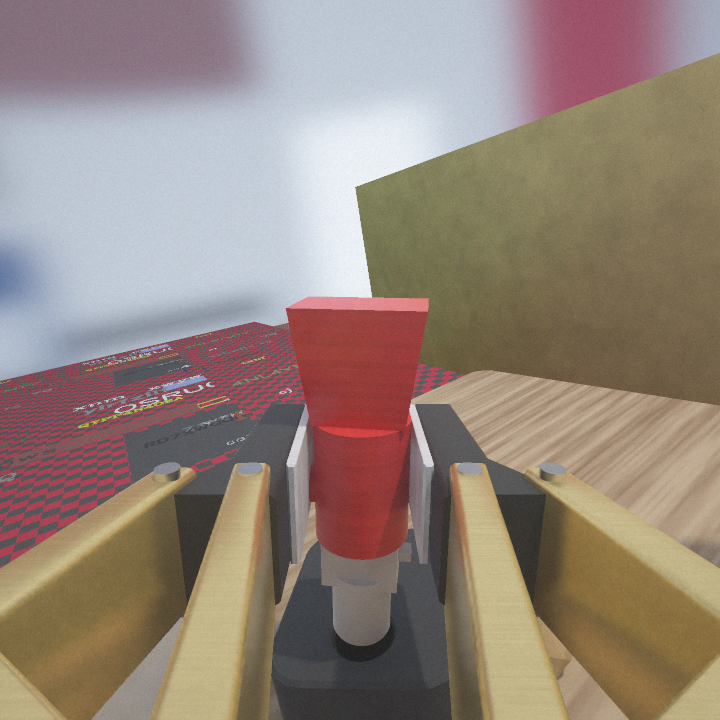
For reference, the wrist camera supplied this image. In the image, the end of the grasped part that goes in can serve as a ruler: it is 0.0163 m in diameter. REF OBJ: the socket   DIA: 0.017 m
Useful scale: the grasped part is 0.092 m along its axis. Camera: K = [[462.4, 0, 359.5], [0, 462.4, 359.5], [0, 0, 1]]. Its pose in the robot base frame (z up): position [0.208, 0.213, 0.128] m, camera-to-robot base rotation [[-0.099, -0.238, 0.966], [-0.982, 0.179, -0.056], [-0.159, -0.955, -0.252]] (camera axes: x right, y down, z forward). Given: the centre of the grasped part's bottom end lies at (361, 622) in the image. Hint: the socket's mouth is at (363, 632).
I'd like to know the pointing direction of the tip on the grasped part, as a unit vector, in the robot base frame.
[0.02, 0.16, -0.99]

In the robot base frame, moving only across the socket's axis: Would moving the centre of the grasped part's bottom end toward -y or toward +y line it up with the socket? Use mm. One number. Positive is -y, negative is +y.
0.0

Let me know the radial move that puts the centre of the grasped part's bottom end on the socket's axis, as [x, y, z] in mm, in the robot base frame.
[0.0, 0.0, 0.0]

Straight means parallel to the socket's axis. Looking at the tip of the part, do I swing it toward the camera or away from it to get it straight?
Toward

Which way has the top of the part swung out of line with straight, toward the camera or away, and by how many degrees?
Toward the camera, 2°

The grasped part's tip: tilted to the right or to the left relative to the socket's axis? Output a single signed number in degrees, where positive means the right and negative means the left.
-9

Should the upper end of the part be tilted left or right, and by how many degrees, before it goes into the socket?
Left, 9 degrees

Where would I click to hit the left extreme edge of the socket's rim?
(334, 640)

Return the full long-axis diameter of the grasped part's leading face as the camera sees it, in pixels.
54

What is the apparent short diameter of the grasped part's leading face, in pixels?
44

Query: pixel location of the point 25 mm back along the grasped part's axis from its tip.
(361, 547)

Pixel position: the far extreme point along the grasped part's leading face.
(357, 602)

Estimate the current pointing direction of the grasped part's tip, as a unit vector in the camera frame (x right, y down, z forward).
[0.00, 0.96, 0.26]

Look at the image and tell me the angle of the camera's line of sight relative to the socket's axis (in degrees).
45

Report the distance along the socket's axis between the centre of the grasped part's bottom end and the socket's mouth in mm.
3.6 mm

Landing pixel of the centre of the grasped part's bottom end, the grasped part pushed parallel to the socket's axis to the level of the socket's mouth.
(363, 632)

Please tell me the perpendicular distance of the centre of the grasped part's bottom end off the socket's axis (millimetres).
0.0
